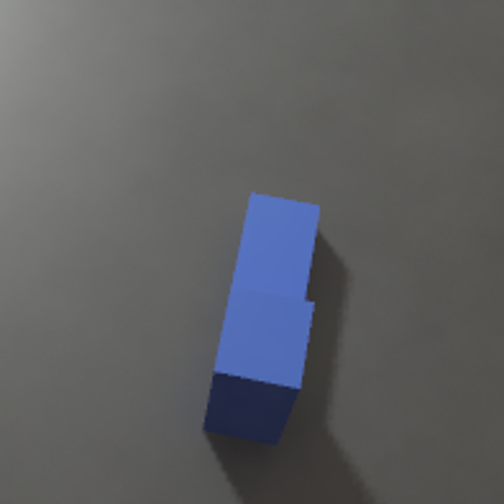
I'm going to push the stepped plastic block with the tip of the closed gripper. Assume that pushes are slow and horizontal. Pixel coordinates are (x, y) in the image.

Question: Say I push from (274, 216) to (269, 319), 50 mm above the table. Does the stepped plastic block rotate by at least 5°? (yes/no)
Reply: no

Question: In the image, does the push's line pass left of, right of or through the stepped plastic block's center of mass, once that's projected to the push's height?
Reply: Through it

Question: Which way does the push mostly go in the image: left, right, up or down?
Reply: down
